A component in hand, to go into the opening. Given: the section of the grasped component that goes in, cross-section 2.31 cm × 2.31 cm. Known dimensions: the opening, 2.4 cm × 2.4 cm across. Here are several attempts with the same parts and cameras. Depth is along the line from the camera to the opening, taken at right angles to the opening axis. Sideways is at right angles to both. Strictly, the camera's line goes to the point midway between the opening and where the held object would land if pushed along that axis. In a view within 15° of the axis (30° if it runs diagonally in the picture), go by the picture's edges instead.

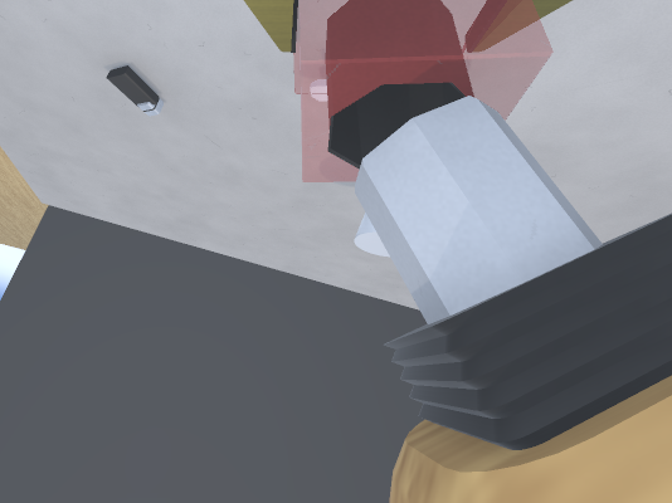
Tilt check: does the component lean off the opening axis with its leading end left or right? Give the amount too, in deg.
21° left

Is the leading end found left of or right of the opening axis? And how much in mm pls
3 mm right

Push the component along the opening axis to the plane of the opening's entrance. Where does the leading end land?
[413, 117]

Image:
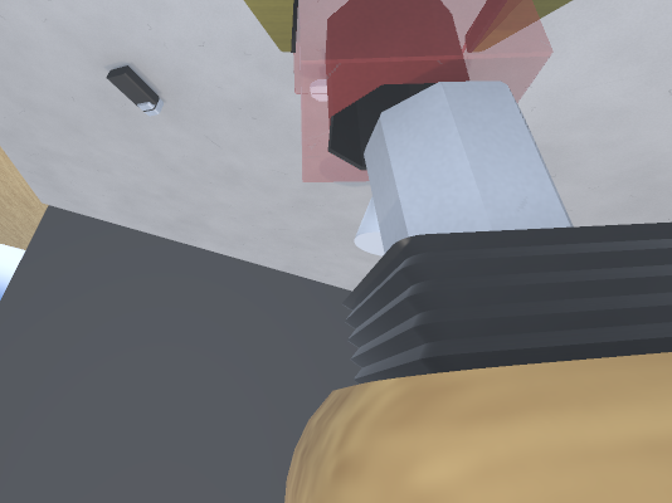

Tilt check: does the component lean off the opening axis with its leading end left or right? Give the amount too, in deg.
5° left

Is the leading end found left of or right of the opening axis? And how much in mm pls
6 mm right

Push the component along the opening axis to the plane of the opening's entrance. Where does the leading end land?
[435, 116]
